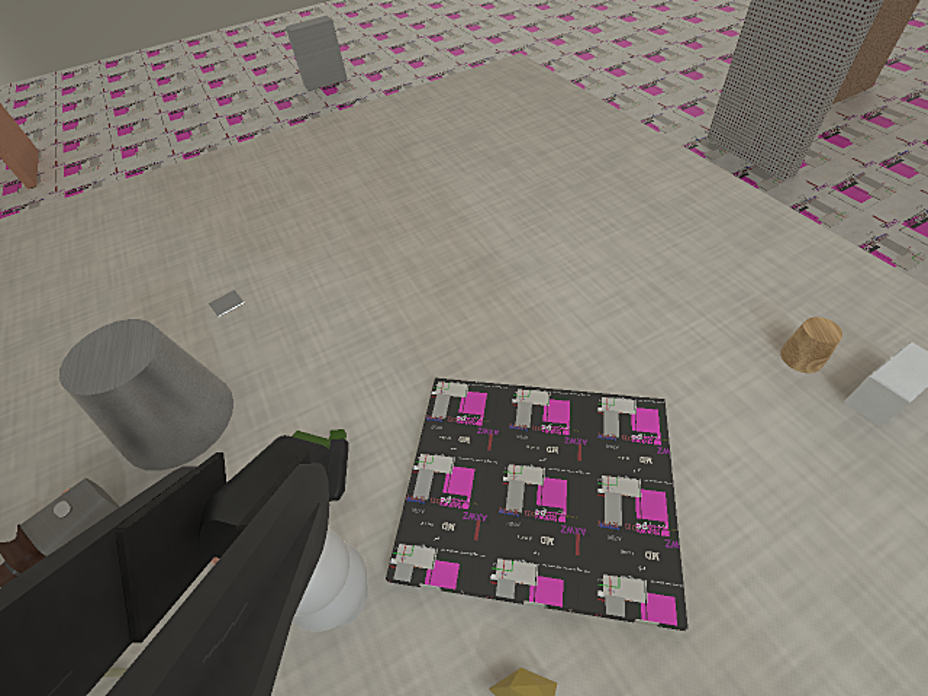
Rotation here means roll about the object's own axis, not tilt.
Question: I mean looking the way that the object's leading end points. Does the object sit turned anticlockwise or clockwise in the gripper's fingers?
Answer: clockwise
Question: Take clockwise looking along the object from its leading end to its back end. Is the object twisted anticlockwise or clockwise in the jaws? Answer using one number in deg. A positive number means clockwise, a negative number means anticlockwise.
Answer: -17.4
